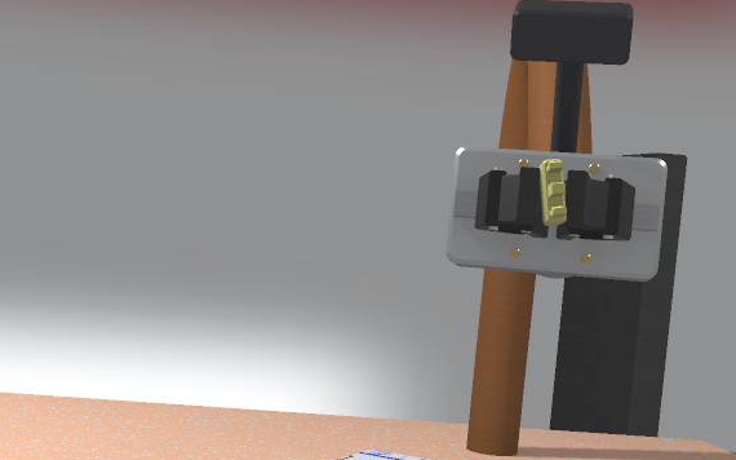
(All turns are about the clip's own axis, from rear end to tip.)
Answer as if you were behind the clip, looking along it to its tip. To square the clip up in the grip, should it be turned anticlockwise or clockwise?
anticlockwise
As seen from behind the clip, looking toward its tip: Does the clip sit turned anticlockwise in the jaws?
no
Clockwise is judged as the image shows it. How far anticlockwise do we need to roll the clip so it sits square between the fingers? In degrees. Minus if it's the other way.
-9
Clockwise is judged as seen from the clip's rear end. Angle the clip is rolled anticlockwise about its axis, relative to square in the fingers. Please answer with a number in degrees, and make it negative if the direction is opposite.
-9
